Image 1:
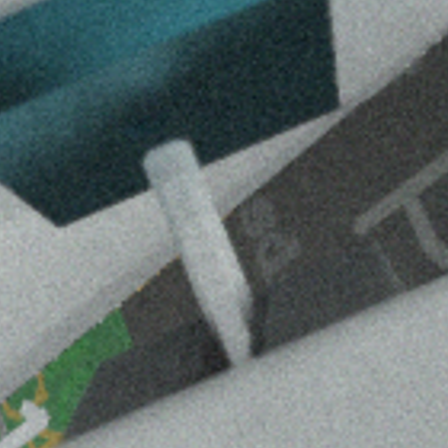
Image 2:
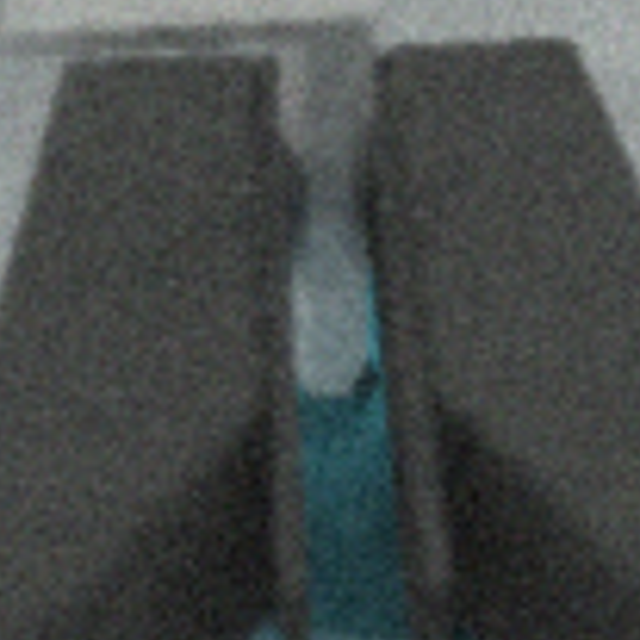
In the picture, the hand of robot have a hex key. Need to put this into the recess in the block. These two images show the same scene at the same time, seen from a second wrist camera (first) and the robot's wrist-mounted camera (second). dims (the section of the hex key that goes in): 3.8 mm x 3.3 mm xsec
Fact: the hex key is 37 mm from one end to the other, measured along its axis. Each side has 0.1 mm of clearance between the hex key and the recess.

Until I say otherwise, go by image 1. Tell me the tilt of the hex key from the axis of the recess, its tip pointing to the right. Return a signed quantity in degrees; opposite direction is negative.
0
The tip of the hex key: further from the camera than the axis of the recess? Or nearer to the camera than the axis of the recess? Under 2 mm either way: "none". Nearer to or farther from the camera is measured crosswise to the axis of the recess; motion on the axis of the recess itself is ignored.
none
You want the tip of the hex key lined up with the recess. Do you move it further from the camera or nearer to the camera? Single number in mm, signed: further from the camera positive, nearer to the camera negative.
0
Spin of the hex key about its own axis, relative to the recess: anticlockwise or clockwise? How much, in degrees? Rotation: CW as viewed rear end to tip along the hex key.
8° anticlockwise
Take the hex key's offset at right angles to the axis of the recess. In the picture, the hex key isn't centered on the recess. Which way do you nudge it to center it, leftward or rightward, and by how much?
Leftward, 1 mm
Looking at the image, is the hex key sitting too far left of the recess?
No
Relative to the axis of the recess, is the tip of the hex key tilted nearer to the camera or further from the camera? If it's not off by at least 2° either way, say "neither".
neither
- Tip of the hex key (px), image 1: (164, 150)
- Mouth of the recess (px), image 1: (145, 126)
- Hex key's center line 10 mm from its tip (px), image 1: (215, 273)
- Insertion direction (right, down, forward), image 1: [-0.38, -0.92, 0.08]
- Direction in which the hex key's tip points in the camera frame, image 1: [-0.38, -0.92, 0.08]
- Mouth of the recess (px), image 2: (341, 377)
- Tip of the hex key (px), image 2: (328, 362)
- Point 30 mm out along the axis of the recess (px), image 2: (341, 81)
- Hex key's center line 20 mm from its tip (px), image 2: (326, 174)
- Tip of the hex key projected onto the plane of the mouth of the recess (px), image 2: (328, 381)
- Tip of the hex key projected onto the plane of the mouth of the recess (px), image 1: (152, 121)
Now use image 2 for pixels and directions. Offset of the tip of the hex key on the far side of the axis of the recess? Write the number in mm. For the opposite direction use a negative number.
0
